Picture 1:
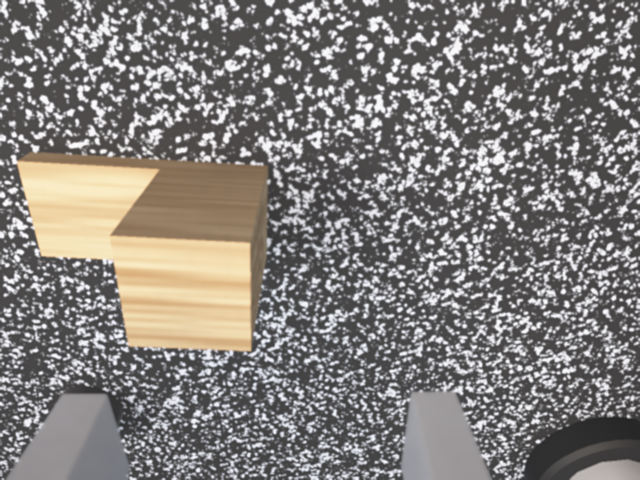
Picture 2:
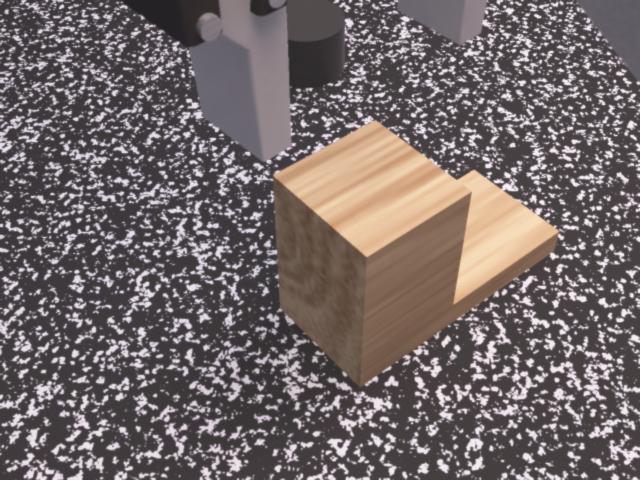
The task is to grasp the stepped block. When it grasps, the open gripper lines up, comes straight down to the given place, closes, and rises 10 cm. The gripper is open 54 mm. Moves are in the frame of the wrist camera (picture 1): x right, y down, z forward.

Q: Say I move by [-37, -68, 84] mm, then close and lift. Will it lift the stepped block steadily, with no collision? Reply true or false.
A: false

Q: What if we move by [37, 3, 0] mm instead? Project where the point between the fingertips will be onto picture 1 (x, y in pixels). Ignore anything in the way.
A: [458, 447]

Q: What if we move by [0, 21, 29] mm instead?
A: [276, 472]

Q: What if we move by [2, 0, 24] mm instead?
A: [282, 391]
